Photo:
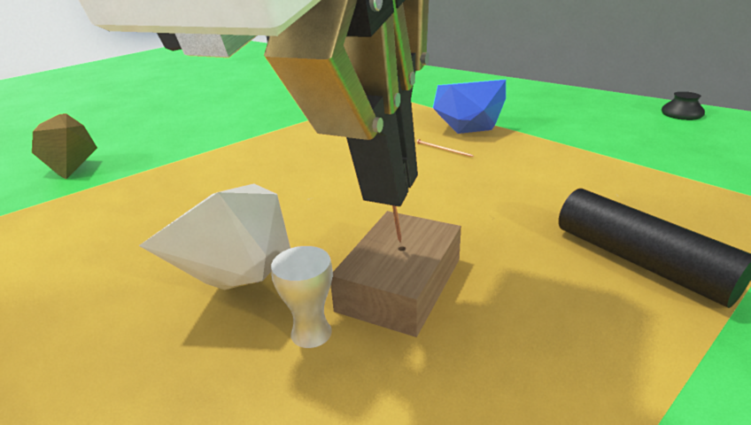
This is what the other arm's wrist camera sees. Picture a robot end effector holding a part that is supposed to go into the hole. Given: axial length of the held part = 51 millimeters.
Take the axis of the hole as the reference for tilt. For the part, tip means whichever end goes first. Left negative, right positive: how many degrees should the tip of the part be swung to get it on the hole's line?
-6°
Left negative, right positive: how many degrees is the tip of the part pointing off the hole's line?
6°
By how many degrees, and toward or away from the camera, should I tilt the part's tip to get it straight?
12 degrees, toward the camera.
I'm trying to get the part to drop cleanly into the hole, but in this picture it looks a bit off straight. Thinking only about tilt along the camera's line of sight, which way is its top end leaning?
Toward the camera
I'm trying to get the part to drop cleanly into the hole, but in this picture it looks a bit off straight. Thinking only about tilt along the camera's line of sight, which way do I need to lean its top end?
Away from the camera
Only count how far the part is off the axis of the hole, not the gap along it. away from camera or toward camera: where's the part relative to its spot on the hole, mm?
toward camera, 1.4 mm
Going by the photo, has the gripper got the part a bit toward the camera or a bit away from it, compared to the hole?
A bit toward the camera, 1.4 mm.
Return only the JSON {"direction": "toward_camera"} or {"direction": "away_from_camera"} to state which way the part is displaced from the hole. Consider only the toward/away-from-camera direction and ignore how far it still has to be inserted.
{"direction": "toward_camera"}
